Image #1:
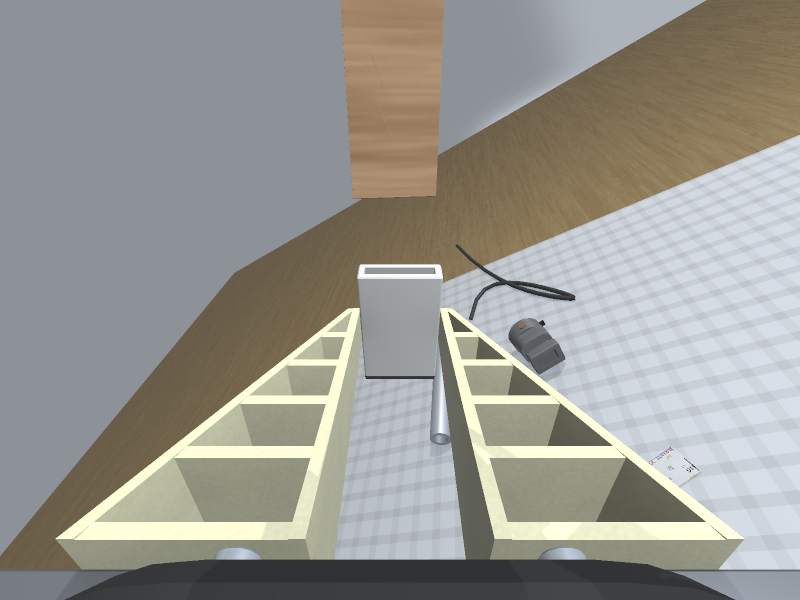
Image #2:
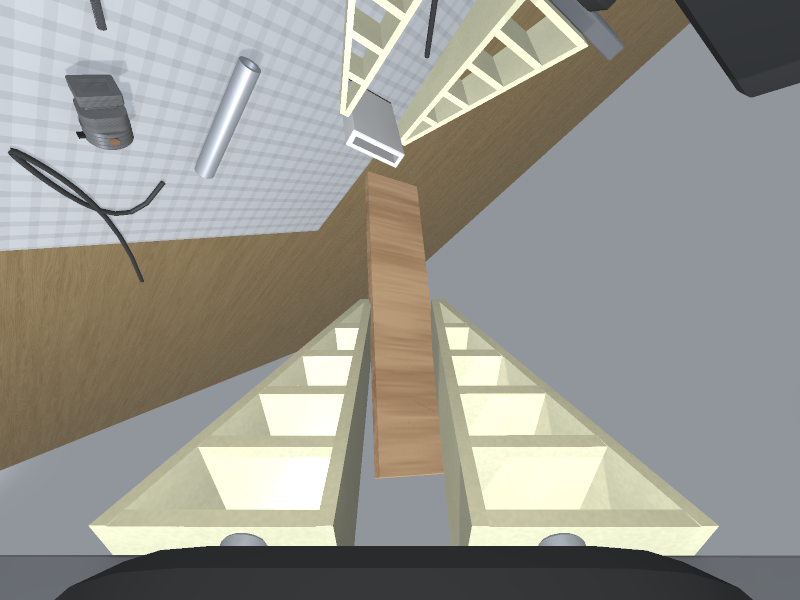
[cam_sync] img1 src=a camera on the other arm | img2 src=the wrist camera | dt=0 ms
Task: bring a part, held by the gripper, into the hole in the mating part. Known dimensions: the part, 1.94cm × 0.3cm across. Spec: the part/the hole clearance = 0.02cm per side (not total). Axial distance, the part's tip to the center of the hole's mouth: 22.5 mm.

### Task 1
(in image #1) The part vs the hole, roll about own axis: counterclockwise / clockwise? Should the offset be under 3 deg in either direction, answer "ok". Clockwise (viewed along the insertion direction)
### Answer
Counterclockwise

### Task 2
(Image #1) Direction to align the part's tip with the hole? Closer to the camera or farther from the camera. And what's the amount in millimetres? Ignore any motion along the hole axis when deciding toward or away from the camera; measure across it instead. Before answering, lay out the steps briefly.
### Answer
Image #1: tip at [394, 196], hole at [399, 270]
Image #2: tip at [391, 181], hole at [376, 150]
Let g be the gap along the axis, d the offset away from image #1's camera, and s the offset to the right in image #1
s ≈ -1.4 mm
In image #1 it looks 17.3 mm out along the axis: 0.85 g + 0.53 d = 17.3
In image #2 it looks 3.2 mm across the axis (right is positive): -0.63 d - 0.77 s = 3.2
Solving: g = 22.5 mm, d = -3.4 mm
Answer: 3.4 mm farther

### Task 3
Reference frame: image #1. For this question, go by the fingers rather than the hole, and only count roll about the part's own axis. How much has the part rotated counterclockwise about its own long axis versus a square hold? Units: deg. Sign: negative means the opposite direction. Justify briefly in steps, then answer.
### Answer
Across its tip, its midline runs from [352, 197] to [434, 195]
Square in the fingers, that would run from [357, 202] to [426, 191]
So it's rolled about 27° clockwise
Answer: -27

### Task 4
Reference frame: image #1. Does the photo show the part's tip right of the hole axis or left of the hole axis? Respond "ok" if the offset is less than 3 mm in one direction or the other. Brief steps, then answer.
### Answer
Tip at [394, 196], hole at [399, 270]
Gap along the axis ≈ 22.5 mm
Pushed straight in, it lands at [395, 277]
Its miss has a component of 5.0 px left
Scale that way ≈ 3.63 px/mm
Offset = 5.0 / 3.63 = 1.4 mm
Answer: ok

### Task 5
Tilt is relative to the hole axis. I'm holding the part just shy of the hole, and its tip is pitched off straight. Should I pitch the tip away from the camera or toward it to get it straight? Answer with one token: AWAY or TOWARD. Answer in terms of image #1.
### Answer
AWAY
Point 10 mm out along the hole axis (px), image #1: [399, 238]
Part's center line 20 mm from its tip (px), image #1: [393, 99]
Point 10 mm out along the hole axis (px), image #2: [379, 165]
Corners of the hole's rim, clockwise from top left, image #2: [356, 136], [399, 157], [394, 163], [352, 143]
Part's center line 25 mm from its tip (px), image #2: [395, 238]
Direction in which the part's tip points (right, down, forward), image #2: [-0.07, -0.90, 0.44]
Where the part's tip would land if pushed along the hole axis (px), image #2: [383, 144]
